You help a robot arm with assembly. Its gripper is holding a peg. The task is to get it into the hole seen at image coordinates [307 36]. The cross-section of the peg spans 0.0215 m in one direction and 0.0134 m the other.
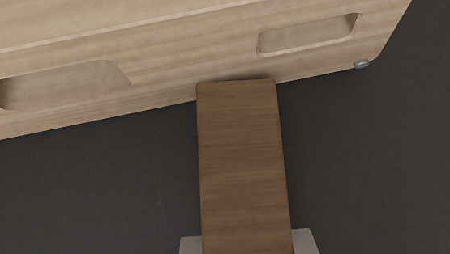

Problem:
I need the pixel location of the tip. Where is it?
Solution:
(235, 88)
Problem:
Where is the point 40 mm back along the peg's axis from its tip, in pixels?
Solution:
(246, 241)
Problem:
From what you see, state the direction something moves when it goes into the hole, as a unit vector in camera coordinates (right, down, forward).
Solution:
[-0.19, -0.91, 0.36]
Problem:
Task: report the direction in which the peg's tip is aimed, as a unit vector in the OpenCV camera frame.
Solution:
[-0.07, -0.92, 0.38]
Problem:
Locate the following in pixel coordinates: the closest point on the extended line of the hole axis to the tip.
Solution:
(309, 45)
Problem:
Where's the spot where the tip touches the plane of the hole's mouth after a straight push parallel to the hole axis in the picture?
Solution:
(233, 80)
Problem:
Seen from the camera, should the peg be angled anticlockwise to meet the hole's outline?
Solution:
Yes
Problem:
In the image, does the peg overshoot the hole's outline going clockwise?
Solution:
Yes.
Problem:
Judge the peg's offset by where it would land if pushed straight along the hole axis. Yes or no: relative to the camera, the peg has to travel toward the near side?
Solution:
Yes
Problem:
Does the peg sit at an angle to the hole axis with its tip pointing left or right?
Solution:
right
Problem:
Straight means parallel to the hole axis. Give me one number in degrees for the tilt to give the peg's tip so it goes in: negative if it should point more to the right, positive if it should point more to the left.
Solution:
+6.8°
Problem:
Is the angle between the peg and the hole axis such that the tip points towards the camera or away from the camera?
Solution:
away
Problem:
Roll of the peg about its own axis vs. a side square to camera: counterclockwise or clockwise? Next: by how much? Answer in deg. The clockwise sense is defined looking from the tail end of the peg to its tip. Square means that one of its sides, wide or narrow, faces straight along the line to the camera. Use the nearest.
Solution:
clockwise, 3.1°
